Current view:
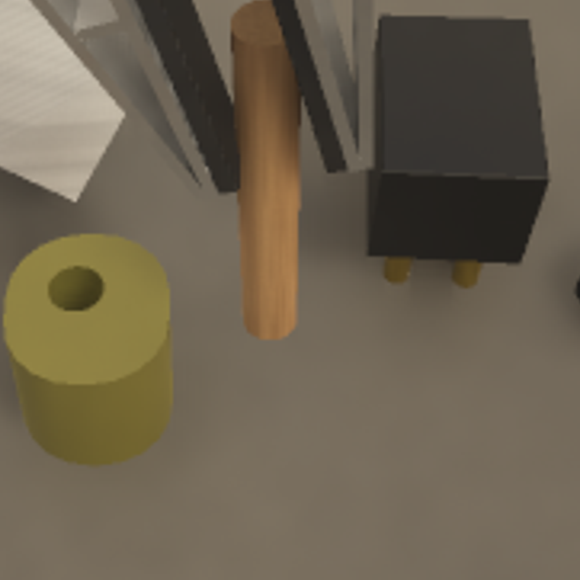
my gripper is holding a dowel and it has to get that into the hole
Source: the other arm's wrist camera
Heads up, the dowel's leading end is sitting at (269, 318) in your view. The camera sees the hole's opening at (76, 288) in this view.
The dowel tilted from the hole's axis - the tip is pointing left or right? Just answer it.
right
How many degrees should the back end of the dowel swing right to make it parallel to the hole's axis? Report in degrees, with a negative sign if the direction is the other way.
3.1
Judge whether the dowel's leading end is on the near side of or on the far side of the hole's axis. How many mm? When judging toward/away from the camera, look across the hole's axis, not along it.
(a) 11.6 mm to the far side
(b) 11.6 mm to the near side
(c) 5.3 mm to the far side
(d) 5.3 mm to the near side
b
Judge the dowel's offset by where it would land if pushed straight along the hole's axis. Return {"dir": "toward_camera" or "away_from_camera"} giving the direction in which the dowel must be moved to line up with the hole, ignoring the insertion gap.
{"dir": "away_from_camera"}
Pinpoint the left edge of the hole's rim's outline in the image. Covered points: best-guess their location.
(47, 289)
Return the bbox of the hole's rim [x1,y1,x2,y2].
[47, 266, 104, 311]
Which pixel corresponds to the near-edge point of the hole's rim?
(75, 311)
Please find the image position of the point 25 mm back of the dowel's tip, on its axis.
(268, 202)
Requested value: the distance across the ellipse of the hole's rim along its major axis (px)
57
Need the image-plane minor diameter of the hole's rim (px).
45
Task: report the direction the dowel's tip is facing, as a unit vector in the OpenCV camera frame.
[0.12, 0.58, 0.80]
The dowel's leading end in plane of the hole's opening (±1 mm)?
no
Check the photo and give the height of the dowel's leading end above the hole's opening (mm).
6.2
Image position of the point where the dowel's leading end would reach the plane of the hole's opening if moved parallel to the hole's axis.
(267, 343)
